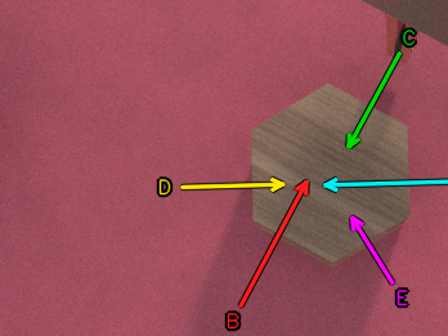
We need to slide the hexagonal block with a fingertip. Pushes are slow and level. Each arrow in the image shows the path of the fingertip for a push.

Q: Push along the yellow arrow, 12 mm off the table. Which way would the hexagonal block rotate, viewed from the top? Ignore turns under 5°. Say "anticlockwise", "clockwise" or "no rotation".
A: no rotation
